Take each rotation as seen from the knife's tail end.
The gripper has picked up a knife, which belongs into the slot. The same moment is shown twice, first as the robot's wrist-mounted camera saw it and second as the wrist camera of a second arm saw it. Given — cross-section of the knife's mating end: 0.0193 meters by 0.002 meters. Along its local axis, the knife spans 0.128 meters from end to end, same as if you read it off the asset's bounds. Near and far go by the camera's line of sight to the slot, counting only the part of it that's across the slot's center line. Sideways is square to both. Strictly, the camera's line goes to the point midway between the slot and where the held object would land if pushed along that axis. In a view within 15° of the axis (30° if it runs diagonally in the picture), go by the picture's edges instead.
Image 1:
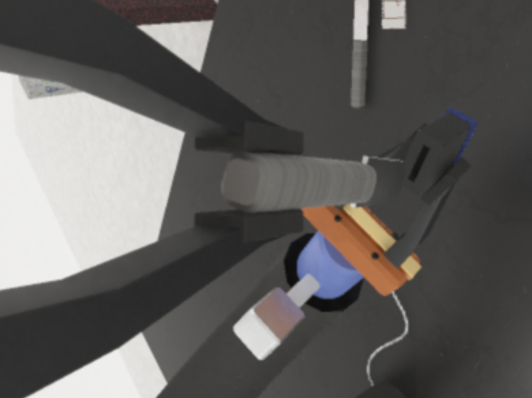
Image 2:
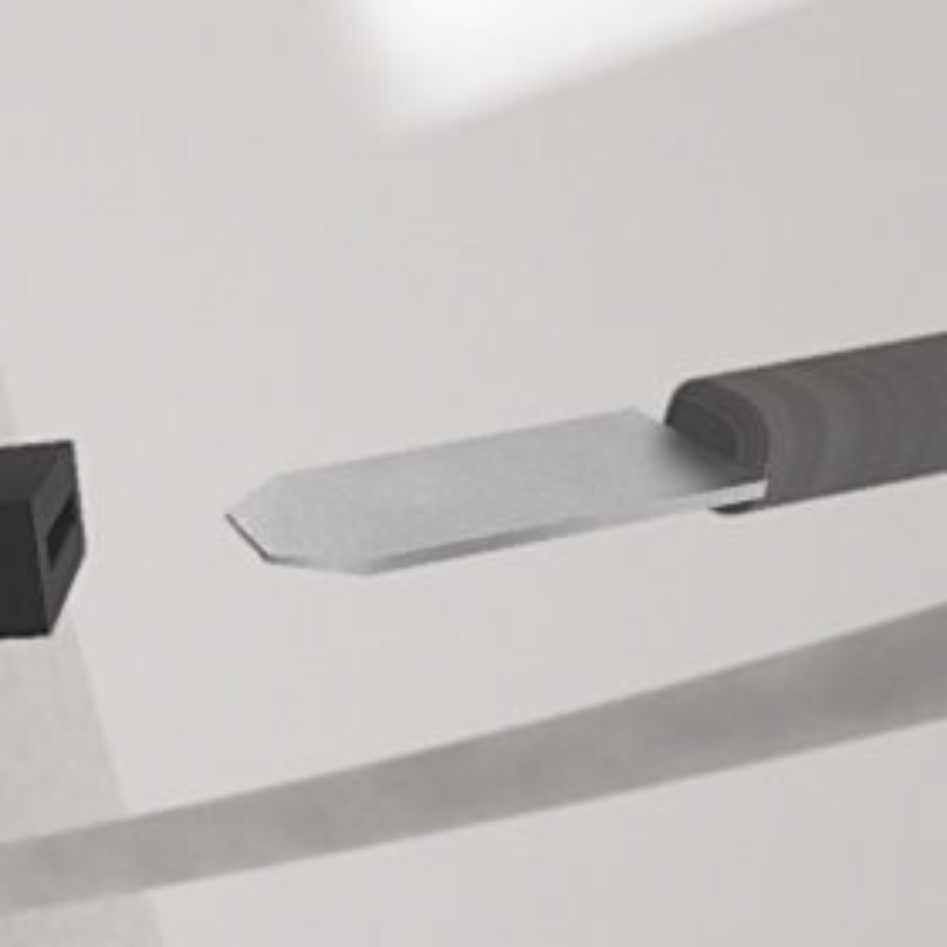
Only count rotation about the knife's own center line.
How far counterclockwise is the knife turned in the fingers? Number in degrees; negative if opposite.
-16
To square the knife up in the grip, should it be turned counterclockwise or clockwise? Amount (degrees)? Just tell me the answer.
counterclockwise, 16 deg
